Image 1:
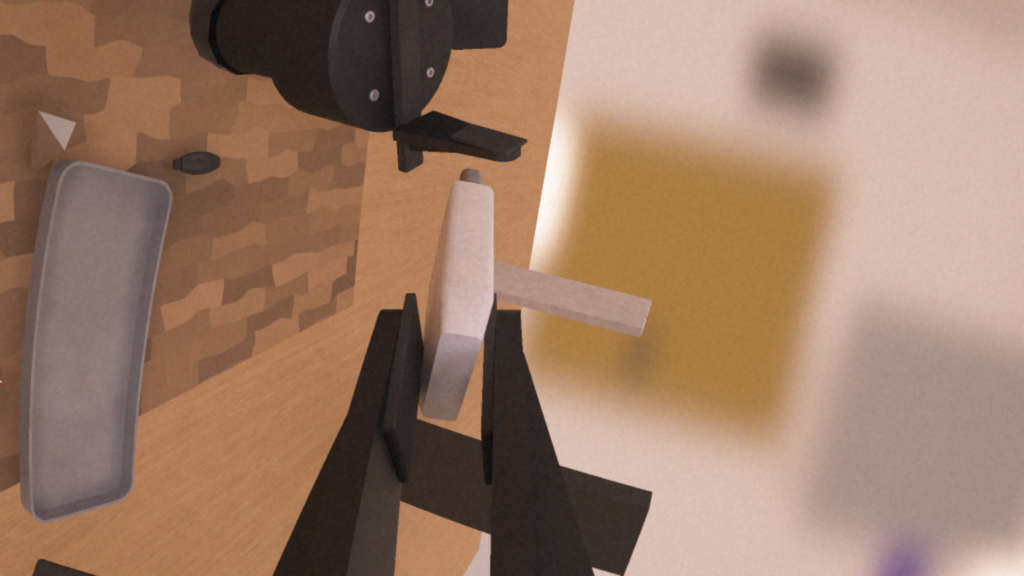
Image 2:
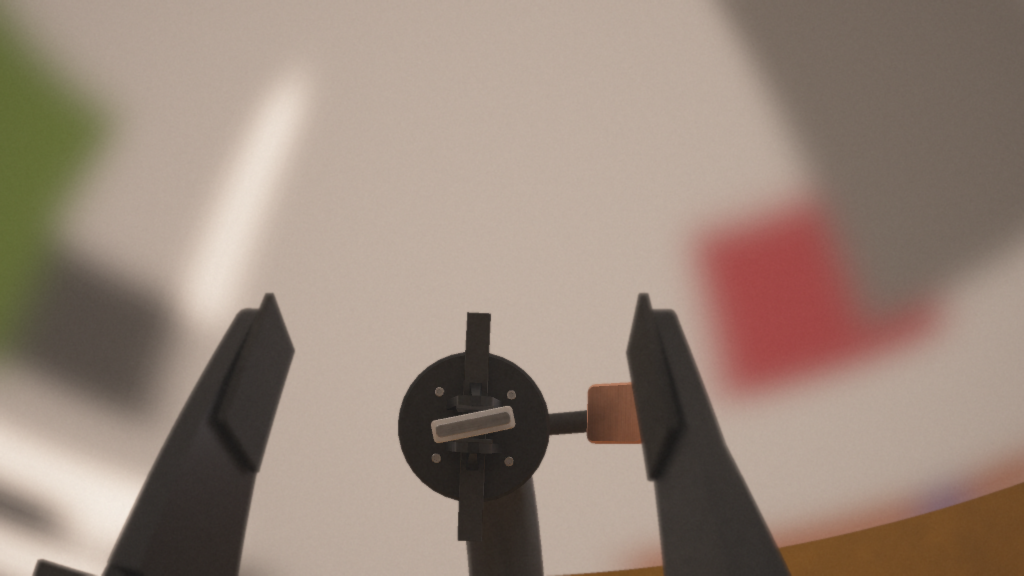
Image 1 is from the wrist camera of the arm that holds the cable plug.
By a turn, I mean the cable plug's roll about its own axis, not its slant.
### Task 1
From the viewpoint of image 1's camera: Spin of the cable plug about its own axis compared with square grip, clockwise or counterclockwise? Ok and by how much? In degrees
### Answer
clockwise, 14°
